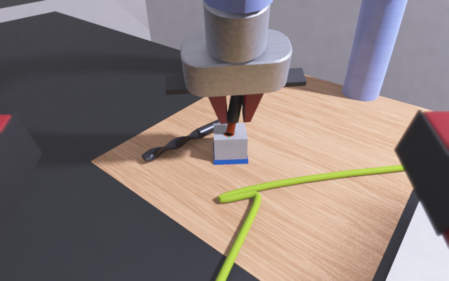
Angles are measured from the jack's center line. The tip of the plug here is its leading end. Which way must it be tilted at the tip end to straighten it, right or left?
right
